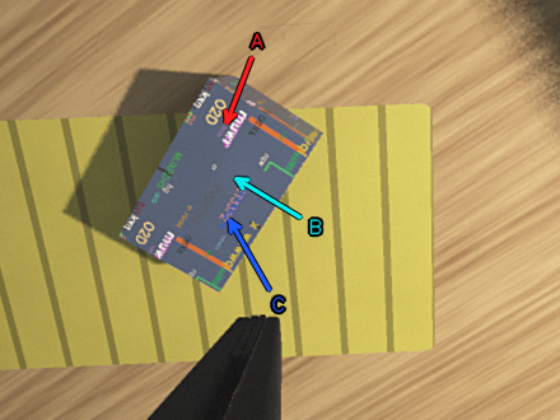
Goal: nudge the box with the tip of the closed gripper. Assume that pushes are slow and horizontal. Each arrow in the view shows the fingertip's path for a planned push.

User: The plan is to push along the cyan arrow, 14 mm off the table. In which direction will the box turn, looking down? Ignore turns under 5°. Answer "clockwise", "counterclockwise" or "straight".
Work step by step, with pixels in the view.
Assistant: The push goes from (299, 217) to (236, 178).
In the view, it goes mostly left.
The center of mass is at (227, 181). Projected to the push's height, it's at (232, 177).
The push's line passes through the center of mass.
Pushing left, through the center of mass, slides it with almost no turn.
Answer: straight
